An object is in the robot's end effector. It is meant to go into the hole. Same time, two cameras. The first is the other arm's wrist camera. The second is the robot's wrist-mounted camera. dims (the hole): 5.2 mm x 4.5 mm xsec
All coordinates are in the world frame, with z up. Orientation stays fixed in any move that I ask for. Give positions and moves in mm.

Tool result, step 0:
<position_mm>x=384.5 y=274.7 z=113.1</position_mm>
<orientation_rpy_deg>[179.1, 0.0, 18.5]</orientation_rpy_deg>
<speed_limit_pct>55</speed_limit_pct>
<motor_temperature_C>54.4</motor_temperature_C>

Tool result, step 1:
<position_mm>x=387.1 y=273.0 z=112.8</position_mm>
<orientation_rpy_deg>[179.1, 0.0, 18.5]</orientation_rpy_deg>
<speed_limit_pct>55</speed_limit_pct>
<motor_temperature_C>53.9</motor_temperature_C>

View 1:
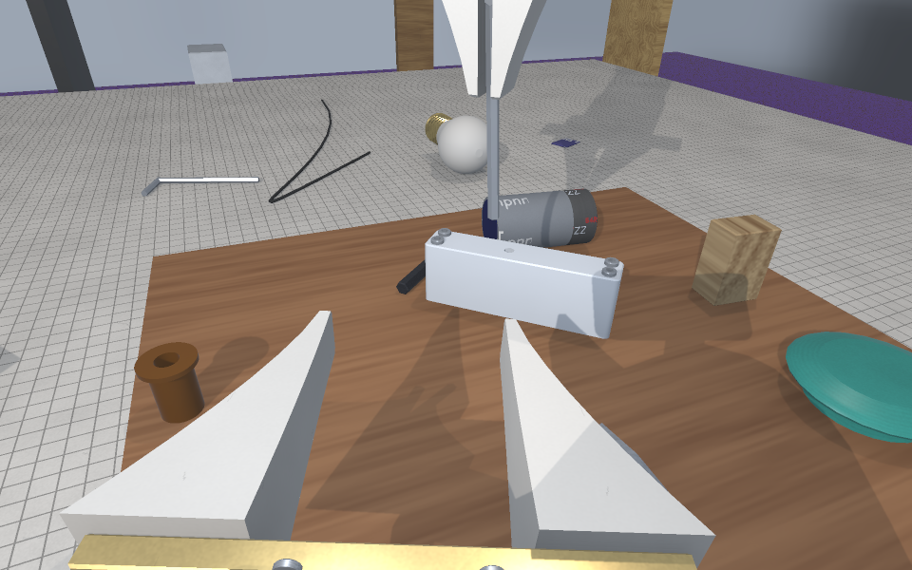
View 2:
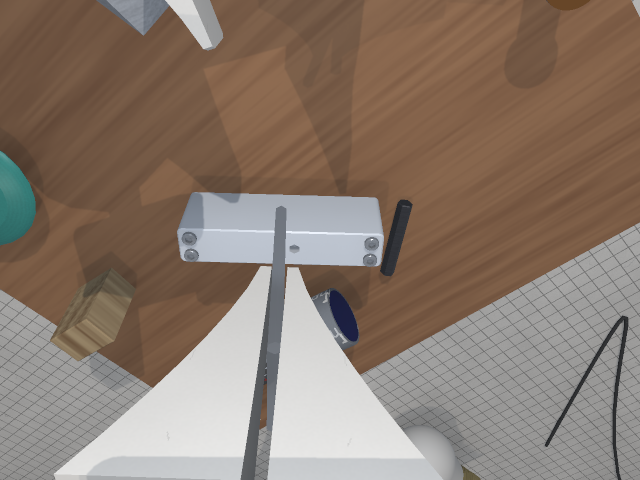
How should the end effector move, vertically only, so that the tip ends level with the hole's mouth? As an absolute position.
x=387.1 y=273.0 z=77.2

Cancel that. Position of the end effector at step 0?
x=384.5 y=274.7 z=113.1
